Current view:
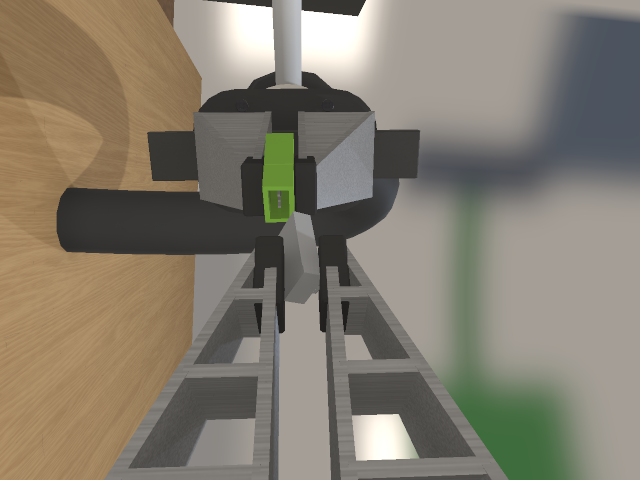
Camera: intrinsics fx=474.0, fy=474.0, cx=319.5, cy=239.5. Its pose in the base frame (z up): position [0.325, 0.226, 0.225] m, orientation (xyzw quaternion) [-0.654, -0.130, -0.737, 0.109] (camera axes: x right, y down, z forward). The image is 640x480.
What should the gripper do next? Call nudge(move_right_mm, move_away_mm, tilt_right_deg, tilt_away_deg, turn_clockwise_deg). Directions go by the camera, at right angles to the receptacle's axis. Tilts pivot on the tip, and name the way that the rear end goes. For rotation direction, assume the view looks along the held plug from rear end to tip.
nudge(-3.7, 1.7, -7, -2, -26)
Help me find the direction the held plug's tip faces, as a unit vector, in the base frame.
[0.39, 0.91, -0.11]
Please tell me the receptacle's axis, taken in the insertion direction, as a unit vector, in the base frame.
[0.41, 0.91, 0.00]
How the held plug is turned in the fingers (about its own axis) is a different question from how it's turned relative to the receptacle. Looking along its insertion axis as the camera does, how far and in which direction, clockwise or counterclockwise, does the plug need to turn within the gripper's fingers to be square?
It needs to turn 26° counterclockwise in the fingers.
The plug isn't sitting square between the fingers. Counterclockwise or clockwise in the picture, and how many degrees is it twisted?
Clockwise, 26°
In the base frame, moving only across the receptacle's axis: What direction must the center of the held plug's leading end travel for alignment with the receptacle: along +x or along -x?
+x
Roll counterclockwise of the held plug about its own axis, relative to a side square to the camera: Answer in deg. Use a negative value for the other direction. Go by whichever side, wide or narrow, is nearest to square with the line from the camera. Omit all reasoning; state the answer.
-31
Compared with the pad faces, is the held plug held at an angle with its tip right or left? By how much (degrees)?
7° left
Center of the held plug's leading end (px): [293, 224]
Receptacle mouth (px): [279, 205]
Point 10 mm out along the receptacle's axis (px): [278, 232]
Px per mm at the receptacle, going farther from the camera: 2.9
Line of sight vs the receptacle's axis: 42°
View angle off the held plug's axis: 46°
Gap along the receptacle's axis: 9 mm
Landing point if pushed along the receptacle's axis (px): [293, 200]
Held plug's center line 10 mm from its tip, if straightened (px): [293, 255]
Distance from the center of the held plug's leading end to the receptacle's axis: 4 mm
